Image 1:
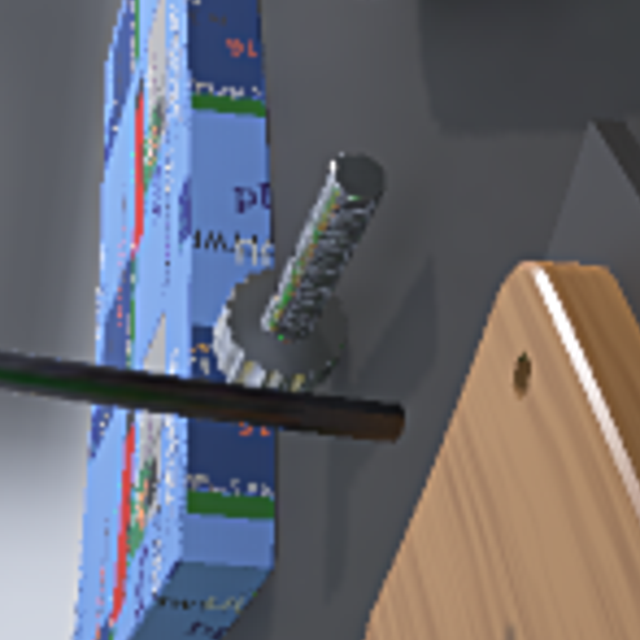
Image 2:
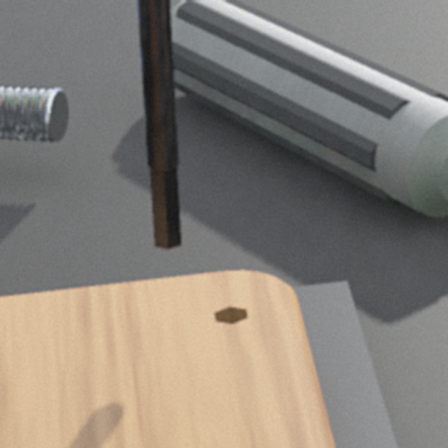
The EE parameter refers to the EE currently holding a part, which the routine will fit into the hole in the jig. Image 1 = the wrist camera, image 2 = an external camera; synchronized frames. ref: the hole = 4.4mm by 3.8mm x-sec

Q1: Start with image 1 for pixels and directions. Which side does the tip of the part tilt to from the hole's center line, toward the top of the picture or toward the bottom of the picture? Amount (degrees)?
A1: 2° down

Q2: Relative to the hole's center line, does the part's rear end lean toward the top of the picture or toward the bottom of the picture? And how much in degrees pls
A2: 2° up
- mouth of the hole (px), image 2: (231, 315)
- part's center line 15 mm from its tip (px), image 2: (160, 122)
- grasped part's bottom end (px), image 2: (168, 244)

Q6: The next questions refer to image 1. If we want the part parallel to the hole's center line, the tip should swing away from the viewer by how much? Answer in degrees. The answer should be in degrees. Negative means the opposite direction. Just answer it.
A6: -1

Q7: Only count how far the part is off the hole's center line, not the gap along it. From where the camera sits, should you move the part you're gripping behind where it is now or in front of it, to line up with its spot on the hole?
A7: In front
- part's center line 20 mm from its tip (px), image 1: (192, 397)
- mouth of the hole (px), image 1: (521, 375)
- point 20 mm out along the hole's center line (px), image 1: (316, 359)
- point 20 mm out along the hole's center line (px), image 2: (217, 158)
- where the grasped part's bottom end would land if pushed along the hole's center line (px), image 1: (498, 430)
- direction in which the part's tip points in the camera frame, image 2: [0.05, 0.85, 0.53]
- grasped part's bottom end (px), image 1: (399, 423)
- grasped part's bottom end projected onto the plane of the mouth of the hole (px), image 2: (176, 320)

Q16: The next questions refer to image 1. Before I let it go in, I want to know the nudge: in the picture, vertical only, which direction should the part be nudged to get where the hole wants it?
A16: Up

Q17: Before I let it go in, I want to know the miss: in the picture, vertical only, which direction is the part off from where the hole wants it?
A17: Down
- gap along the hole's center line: 10 mm
